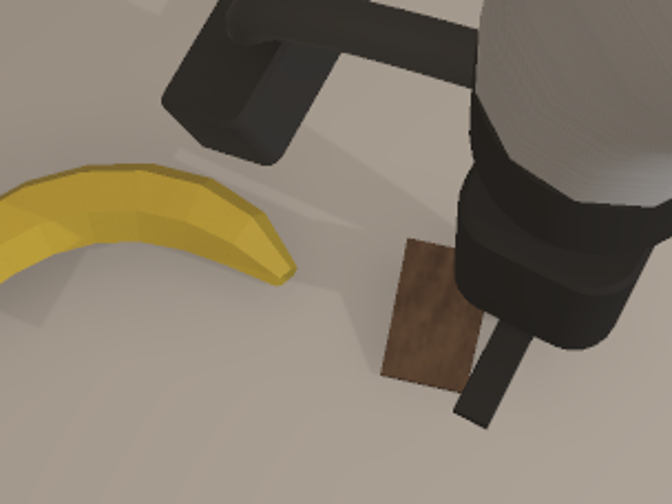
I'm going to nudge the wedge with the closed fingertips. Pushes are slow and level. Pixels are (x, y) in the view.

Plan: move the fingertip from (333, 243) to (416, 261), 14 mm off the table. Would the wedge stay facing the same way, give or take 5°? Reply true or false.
false
